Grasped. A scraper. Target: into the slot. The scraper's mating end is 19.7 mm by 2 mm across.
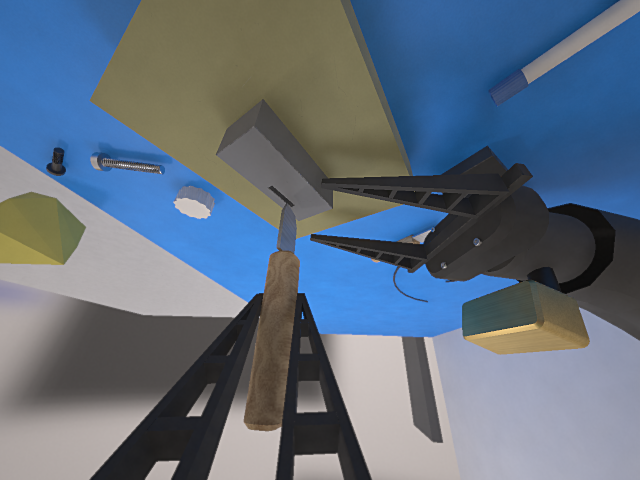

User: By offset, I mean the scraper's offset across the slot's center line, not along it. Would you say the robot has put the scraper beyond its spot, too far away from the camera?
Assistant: Yes

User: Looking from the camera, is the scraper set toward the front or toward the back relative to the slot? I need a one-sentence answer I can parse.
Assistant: It is set toward the back.

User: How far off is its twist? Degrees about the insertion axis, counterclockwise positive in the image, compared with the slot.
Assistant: -18.5

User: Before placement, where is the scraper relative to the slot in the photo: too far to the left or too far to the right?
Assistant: It's too far to the right.

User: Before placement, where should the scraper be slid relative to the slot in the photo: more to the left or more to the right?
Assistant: It should be slid more to the left.

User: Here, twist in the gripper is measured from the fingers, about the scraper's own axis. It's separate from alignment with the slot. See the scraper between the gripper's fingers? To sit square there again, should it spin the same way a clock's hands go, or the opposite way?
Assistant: It should spin the same way as a clock's hands, by 17.7°.
